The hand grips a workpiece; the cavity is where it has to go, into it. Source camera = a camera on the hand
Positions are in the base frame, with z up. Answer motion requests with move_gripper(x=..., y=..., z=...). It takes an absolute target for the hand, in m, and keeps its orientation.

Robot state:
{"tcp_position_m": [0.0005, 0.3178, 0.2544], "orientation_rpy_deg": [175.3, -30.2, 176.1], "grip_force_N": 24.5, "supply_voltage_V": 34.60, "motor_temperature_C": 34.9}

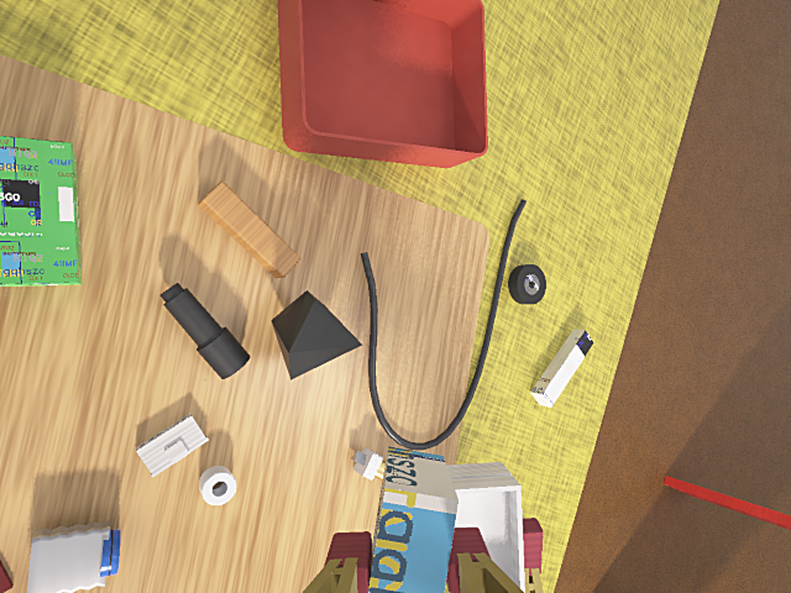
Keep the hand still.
move_gripper(x=0.0005, y=0.3178, z=0.2544)
